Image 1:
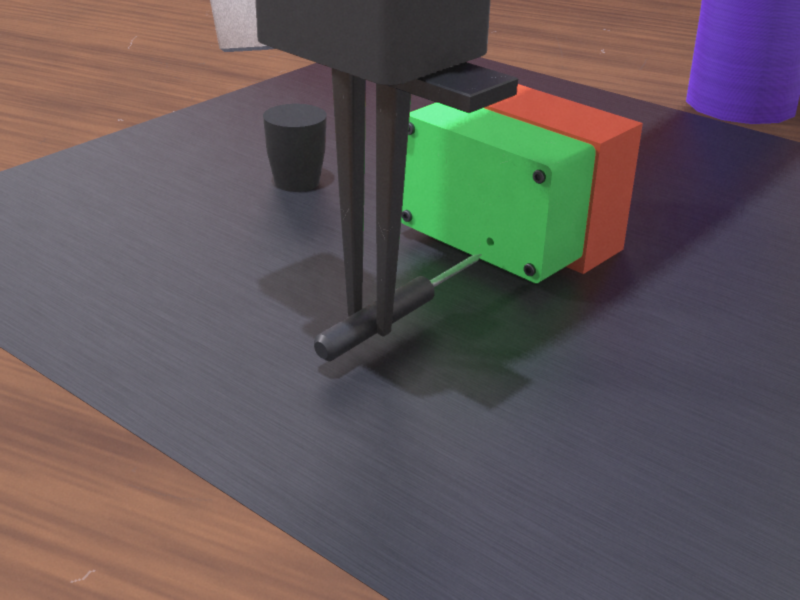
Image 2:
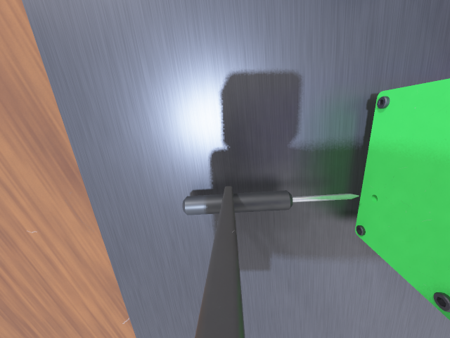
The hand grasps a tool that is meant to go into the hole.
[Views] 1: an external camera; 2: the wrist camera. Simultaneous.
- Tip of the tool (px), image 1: (481, 254)
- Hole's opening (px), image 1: (490, 242)
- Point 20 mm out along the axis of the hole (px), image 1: (460, 257)
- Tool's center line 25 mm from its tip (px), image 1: (445, 275)
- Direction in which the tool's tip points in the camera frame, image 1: [0.65, -0.39, 0.65]
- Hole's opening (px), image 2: (374, 198)
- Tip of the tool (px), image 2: (358, 195)
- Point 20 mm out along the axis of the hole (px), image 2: (336, 199)
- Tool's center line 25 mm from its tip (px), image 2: (312, 198)
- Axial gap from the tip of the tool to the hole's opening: 5.5 mm
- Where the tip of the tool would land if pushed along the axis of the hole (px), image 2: (369, 195)
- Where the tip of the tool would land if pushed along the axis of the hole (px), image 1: (489, 249)
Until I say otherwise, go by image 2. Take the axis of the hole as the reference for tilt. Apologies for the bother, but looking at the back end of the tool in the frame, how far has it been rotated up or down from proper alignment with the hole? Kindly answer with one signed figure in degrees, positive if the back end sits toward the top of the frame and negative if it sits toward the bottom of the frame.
-2°
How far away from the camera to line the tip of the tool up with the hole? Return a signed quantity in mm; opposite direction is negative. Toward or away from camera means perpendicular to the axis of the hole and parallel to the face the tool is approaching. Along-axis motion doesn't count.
-3.6
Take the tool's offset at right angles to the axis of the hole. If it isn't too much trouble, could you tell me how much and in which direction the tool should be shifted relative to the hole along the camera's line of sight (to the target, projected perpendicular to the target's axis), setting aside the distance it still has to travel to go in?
3.6 mm toward the camera
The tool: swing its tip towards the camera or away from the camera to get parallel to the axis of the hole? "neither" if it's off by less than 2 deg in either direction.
neither
